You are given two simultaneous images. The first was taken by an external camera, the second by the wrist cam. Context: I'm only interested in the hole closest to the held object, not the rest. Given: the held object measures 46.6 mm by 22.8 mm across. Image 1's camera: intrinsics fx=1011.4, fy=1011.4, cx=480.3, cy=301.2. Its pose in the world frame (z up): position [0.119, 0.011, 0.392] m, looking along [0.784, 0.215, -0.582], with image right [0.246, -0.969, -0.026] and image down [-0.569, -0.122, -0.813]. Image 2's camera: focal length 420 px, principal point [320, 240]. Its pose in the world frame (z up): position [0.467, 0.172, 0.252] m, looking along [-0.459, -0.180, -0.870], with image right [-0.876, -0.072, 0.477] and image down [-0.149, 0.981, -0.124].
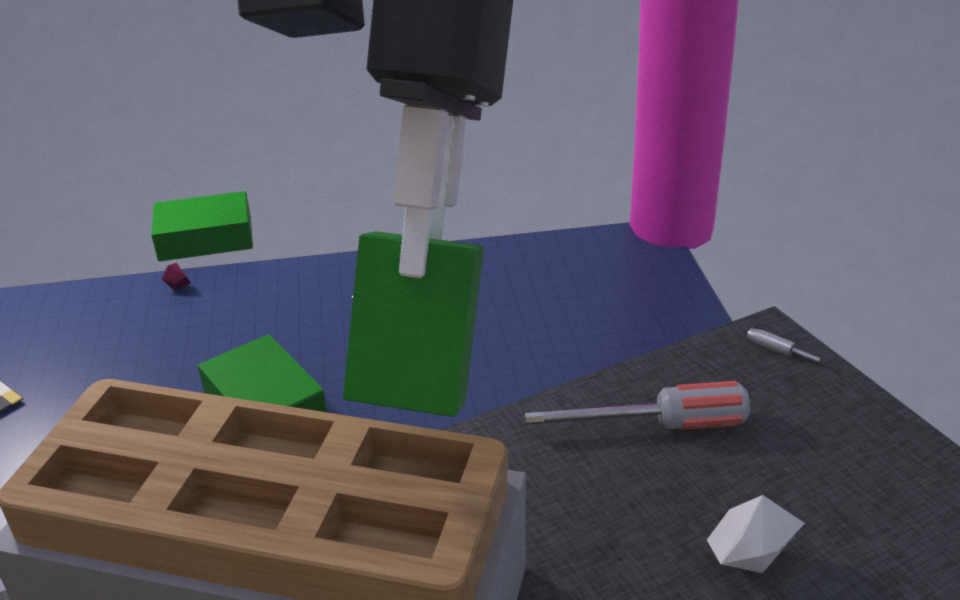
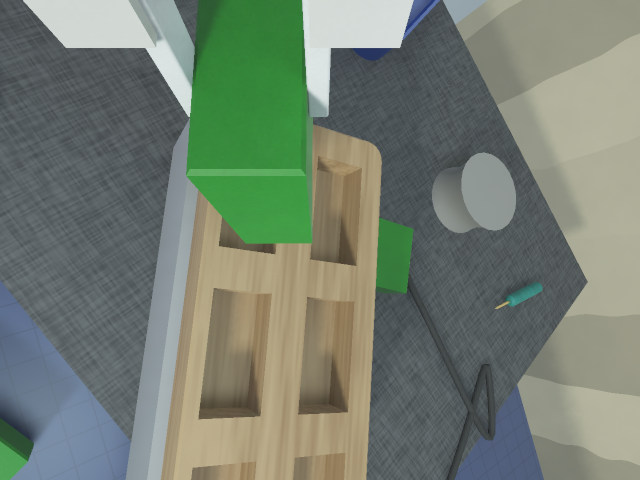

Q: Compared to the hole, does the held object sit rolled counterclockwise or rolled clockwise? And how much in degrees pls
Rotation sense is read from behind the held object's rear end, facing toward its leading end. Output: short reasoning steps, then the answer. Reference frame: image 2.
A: Across its leading end, its midline runs from [251, 180] to [309, 180]
Matched to the hole, that would run from [251, 178] to [309, 181]
So it's rolled about 4° counterclockwise
Answer: Counterclockwise, 4°
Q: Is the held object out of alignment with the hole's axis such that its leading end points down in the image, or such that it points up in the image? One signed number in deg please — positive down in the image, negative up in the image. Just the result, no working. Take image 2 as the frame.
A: +4
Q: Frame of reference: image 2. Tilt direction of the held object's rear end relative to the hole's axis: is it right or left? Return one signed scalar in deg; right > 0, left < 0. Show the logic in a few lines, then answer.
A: Leading end at [280, 180]
50 mm back along its center line: [261, 108]
If it were straight, that would be at [358, 131]
The difference has a component of 88.0 px left
At about 3.7 px/mm, that's 88.0 / 3.7 = 23.8 mm
Its rear end leans asin(23.8 / 50) = 28° that way, so its leading end points right
Answer: -28
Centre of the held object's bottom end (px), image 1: [404, 403]
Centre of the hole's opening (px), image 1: [413, 454]
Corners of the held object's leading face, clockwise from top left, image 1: [345, 400], [359, 389], [462, 405], [453, 417]
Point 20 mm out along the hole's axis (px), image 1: [409, 419]
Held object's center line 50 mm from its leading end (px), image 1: [418, 283]
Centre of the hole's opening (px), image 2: [253, 193]
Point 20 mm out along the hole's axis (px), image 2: [272, 181]
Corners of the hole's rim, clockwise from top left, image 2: [232, 132], [285, 146], [275, 254], [218, 246]
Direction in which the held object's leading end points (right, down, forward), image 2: [0.00, 0.20, 0.98]
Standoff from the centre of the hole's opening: 28.6 mm
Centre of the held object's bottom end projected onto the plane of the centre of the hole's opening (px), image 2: [253, 197]
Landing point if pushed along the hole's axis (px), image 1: [409, 453]
